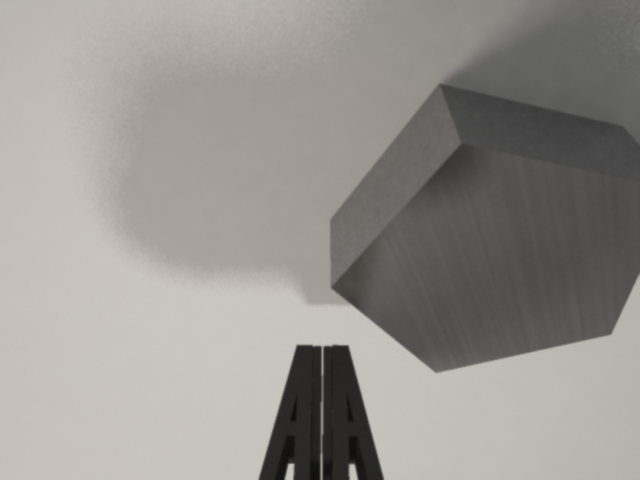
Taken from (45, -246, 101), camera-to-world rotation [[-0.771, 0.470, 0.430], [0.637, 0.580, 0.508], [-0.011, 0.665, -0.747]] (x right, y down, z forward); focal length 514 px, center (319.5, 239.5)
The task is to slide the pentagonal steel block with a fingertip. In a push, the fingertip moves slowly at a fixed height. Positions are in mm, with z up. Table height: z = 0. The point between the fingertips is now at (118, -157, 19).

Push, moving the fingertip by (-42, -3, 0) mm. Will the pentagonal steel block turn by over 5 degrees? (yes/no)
no

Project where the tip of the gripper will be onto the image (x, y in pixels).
(455, 283)

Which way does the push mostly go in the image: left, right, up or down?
right

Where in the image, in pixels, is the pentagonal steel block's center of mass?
(486, 242)
